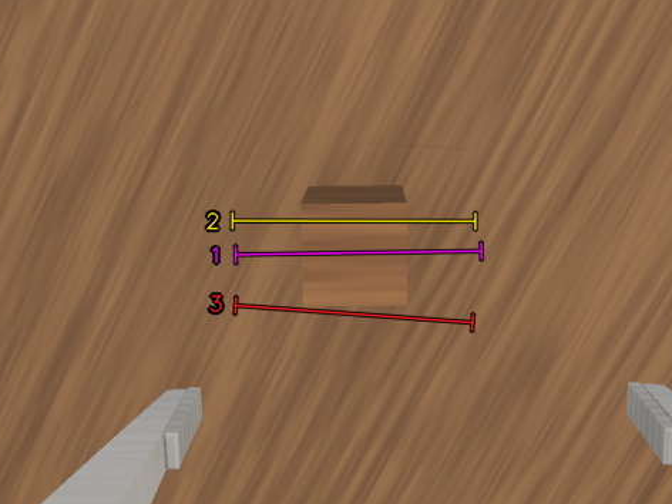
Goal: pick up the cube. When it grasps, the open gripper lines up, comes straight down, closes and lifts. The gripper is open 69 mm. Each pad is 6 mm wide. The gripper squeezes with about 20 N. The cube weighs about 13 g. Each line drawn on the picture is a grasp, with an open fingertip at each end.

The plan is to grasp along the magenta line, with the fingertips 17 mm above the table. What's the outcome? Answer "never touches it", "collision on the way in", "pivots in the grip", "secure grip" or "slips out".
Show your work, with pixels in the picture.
Open fingertips: [235, 254] and [481, 251]
Way in: clear.
The fingers overlap it by 11 mm from their tips.
Width at the pads: 27 mm
Once gripped, the pads press on it head-on.
Weight: about 13 g
Center of mass: [355, 242], 2 mm horizontally from the middle of where it's gripped
The pads can hold that.
Answer: secure grip
